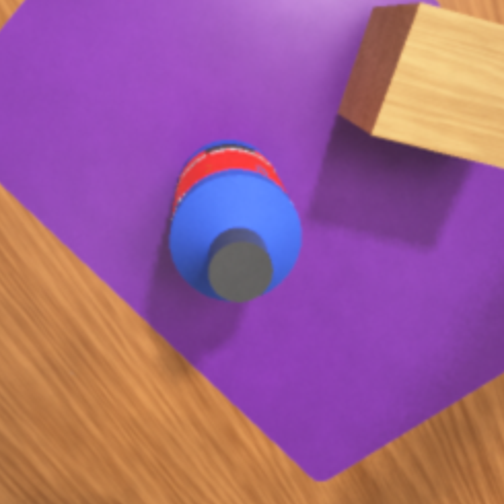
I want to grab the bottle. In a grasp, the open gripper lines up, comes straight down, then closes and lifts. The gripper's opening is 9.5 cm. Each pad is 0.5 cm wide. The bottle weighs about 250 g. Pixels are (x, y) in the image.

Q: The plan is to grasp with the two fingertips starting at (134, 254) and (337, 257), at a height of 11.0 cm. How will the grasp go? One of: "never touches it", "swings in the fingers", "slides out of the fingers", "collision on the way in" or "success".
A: success
